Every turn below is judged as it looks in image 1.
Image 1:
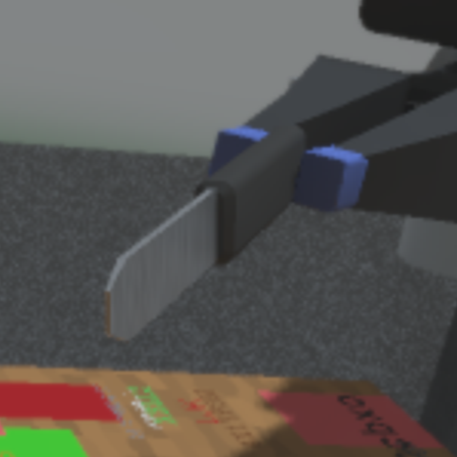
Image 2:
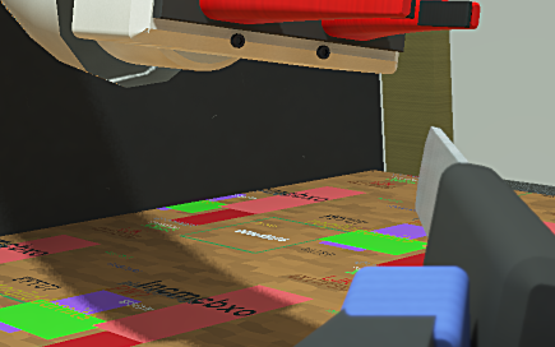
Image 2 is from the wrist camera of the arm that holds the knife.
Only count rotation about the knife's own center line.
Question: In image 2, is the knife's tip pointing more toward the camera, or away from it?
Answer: Away

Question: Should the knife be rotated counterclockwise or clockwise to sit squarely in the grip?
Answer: Clockwise
